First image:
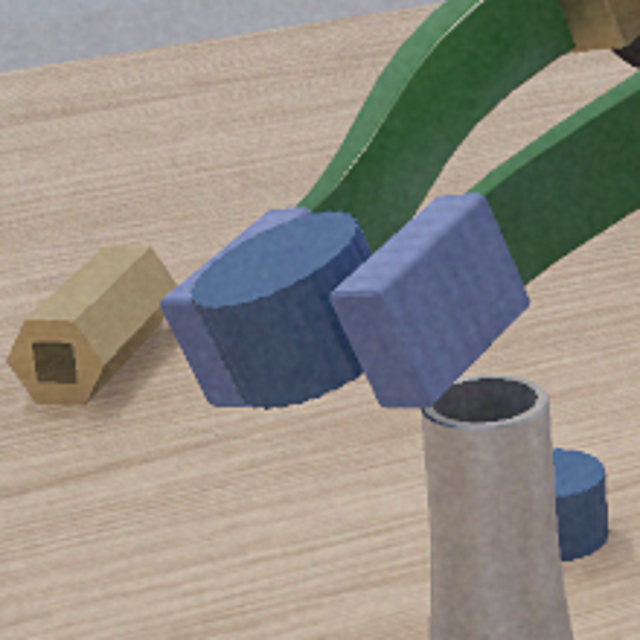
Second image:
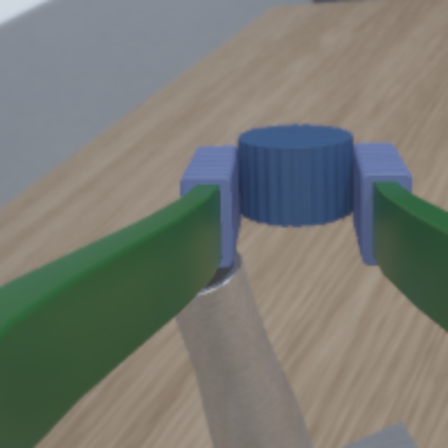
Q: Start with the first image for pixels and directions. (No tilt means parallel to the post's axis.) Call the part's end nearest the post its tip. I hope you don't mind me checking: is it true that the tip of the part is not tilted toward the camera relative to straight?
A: Yes

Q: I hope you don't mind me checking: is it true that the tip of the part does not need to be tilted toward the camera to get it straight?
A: No

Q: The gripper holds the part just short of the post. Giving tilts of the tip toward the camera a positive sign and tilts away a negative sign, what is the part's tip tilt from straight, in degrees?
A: -2°

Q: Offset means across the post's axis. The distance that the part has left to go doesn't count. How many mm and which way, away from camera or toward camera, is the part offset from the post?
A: 7.1 mm away from the camera.

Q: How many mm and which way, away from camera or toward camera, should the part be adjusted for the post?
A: 7.1 mm toward the camera.

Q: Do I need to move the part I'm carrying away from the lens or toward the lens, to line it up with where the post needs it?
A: I need to move it toward the lens.

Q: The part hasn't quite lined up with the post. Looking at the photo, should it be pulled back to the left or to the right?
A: It should be pulled back to the right.

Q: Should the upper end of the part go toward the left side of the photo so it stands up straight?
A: No

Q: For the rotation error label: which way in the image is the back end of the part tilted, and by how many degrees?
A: Left, 19°

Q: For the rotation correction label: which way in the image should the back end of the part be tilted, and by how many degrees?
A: Right, 19°
